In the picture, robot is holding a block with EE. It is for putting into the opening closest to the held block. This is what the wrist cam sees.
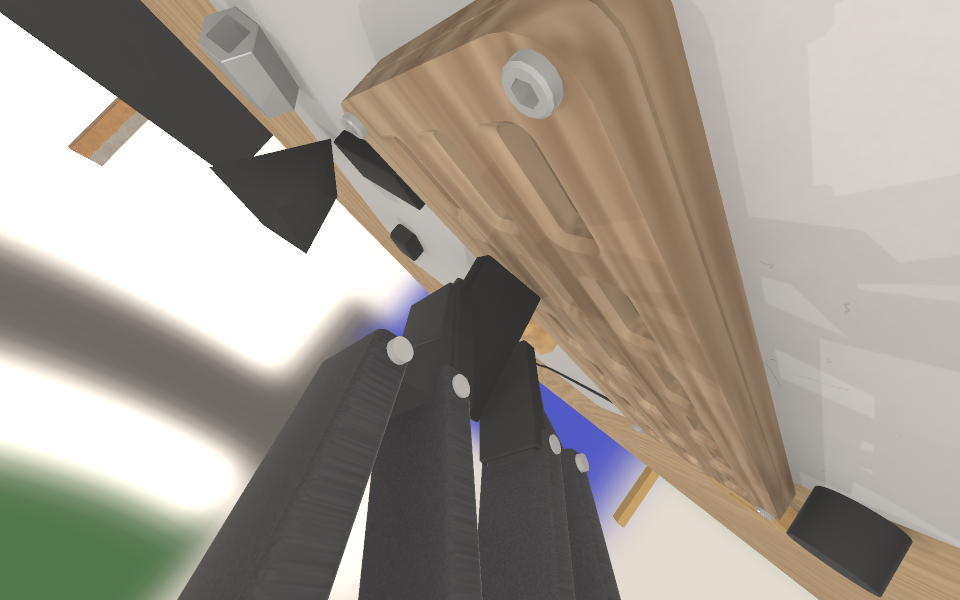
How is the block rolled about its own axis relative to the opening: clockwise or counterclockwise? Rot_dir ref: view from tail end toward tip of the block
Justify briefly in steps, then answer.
Across its tip, its midline runs from (482, 255) to (534, 298)
Matched to the opening, that would run from (487, 254) to (529, 298)
So it's rolled about 13° counterclockwise
So: counterclockwise
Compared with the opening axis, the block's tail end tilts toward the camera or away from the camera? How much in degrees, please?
9° toward
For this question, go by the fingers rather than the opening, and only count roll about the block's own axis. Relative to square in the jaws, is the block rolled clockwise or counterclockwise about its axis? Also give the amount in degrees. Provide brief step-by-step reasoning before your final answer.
Across its tip, its midline runs from (482, 255) to (534, 298)
Square in the fingers, that would run from (486, 254) to (530, 298)
So it's rolled about 10° counterclockwise
So: 10° counterclockwise
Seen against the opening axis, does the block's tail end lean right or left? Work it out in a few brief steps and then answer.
Tip at (509, 277)
20 mm back along its center line: (477, 337)
If it were straight, that would be at (467, 331)
The difference has a component of 11.1 px right
At about 3.56 px/mm, that's 11.1 / 3.56 = 3.1 mm
Its tail end leans asin(3.1 / 20) = 9° that way, so its tip points left
So: right
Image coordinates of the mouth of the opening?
(505, 269)
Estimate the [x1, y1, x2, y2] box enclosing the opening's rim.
[476, 242, 533, 295]
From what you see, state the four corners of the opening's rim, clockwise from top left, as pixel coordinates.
(476, 242), (492, 247), (533, 295), (517, 287)
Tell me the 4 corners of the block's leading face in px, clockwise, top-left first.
(475, 256), (489, 253), (542, 298), (527, 298)
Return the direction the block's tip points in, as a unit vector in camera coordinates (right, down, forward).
[0.47, -0.84, 0.27]
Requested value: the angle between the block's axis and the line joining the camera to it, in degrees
69
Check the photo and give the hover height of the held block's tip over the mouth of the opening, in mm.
1.6
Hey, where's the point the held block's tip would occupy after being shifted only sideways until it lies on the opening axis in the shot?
(502, 273)
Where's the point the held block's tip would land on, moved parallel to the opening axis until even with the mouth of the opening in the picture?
(513, 273)
